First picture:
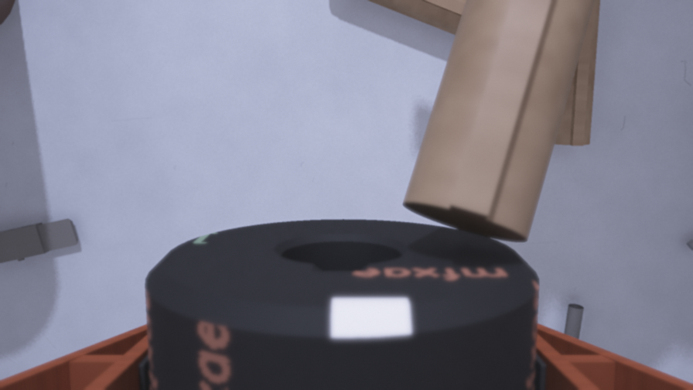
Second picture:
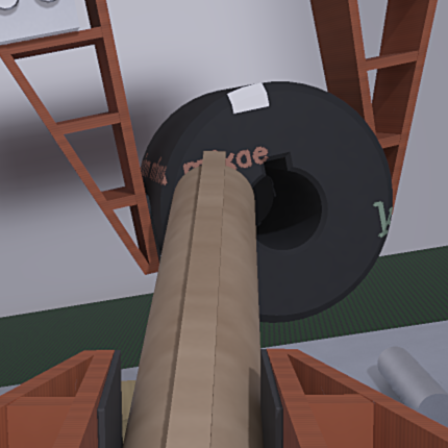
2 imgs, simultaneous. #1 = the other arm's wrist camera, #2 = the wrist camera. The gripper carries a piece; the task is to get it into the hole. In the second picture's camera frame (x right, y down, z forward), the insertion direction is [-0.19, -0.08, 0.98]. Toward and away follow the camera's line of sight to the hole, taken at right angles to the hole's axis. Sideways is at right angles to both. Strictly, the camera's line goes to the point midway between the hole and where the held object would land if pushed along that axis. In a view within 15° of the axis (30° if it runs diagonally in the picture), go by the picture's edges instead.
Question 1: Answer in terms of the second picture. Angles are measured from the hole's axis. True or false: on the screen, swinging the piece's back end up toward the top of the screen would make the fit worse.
False
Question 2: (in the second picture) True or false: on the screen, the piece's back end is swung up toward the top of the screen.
False
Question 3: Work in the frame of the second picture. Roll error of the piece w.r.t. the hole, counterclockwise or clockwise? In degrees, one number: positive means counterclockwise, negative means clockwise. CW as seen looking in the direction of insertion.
-11
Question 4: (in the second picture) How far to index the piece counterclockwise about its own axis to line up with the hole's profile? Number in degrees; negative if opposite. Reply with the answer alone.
11
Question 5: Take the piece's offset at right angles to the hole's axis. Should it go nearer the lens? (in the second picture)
No
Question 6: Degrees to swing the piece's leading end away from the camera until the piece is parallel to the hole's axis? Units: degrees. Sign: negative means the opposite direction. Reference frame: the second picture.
-7
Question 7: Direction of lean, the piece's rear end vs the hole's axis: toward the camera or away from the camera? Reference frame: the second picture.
toward
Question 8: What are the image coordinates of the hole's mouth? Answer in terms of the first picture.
(341, 247)
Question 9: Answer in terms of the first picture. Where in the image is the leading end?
(463, 222)
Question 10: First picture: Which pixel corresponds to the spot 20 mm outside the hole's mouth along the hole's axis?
(341, 91)
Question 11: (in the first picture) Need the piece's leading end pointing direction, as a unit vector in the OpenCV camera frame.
[-0.31, 0.94, -0.12]
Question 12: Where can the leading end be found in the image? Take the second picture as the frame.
(213, 201)
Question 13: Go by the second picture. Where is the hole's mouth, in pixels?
(285, 211)
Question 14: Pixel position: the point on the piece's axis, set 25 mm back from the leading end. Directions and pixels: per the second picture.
(208, 266)
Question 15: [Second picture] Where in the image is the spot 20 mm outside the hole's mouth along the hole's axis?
(323, 224)
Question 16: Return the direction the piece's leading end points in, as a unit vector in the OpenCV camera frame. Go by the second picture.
[0.07, -0.39, 0.92]
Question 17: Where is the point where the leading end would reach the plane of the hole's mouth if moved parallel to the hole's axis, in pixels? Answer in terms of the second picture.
(208, 199)
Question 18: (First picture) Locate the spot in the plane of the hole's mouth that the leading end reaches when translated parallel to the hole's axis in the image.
(462, 258)
